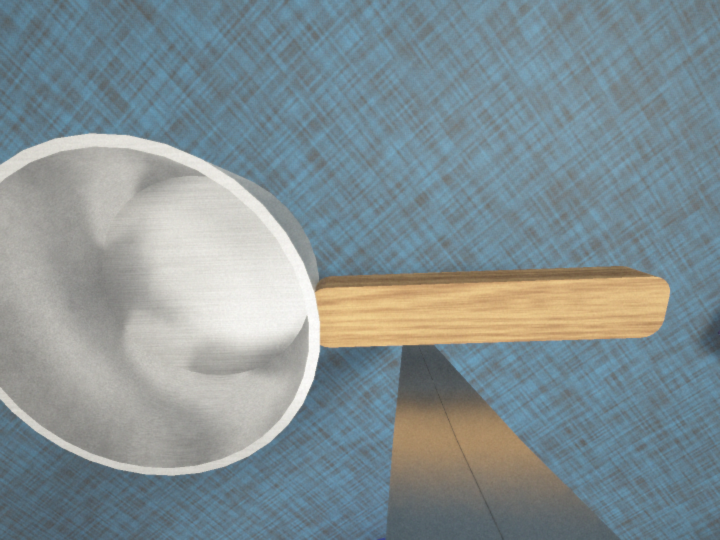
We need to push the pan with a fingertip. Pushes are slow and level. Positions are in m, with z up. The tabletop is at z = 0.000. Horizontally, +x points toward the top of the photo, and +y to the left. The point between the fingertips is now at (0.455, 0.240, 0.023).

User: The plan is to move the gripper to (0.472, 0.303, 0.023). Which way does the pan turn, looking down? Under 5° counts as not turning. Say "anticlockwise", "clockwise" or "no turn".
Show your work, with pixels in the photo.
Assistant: The push goes from (416, 349) to (273, 315).
In the photo, it goes mostly left.
The center of mass is at (209, 295).
The push's line passes through the center of mass.
Pushing left, through the center of mass, slides it with almost no turn.
Answer: no turn
